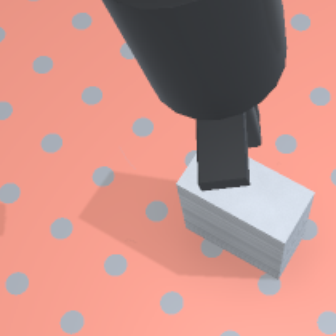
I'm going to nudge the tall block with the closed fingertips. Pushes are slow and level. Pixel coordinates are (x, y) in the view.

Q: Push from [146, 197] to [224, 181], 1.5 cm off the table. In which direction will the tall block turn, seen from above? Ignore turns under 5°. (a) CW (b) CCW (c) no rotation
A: a

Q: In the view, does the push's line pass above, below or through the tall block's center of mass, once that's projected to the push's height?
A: Above it

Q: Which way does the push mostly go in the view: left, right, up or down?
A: right
